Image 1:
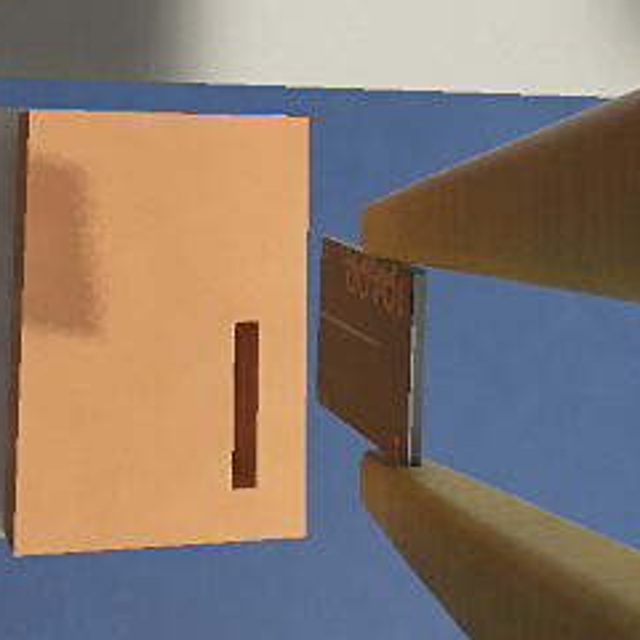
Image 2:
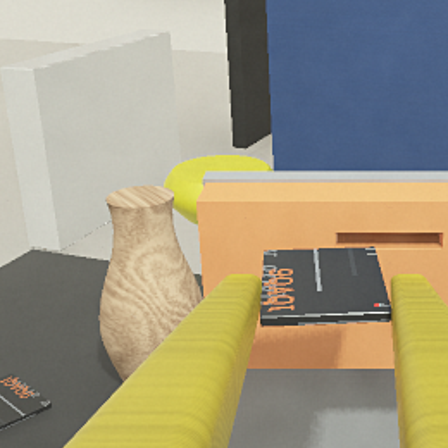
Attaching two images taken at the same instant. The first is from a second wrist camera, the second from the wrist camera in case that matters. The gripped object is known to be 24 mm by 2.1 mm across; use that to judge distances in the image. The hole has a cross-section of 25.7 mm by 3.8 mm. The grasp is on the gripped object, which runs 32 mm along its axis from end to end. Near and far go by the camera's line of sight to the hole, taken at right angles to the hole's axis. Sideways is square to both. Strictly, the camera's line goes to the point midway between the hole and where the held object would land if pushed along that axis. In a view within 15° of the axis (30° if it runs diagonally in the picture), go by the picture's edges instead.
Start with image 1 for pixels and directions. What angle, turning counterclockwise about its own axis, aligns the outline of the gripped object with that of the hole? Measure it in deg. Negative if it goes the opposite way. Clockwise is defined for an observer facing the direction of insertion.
0

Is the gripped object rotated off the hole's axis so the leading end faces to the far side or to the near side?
Near side

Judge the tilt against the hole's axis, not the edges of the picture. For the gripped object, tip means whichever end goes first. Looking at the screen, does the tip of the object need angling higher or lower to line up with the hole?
Lower

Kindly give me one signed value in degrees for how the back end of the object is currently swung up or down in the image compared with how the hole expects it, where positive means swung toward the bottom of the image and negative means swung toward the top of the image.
+4°
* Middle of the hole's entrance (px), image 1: x=245, y=404
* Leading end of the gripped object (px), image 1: x=324, y=317
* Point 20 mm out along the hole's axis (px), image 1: x=284, y=428
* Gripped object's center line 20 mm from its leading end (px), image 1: x=378, y=347
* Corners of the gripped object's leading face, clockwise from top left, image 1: x=321, y=235, x=334, y=235, x=328, y=399, x=314, y=400
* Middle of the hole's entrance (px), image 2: x=389, y=241
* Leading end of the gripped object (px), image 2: x=319, y=252
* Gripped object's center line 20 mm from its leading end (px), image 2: x=323, y=291
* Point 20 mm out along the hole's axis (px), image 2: x=391, y=276
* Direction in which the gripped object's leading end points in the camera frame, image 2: [-0.09, -0.37, 0.93]
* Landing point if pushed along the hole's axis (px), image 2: x=323, y=218
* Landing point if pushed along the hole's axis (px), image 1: x=281, y=303
